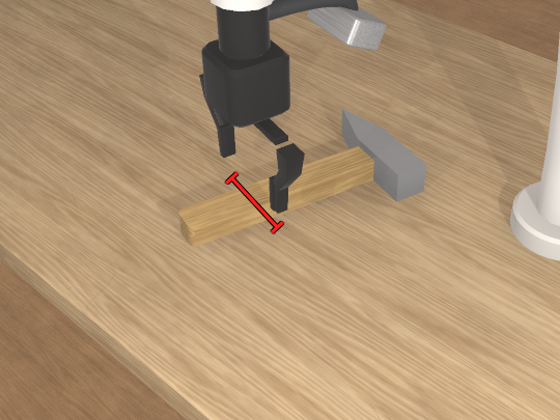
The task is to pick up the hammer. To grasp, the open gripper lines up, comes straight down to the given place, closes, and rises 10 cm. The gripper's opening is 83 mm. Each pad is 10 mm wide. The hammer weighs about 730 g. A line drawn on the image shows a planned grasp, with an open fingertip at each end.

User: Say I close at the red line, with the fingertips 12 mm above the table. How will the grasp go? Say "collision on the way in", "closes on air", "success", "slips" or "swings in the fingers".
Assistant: swings in the fingers
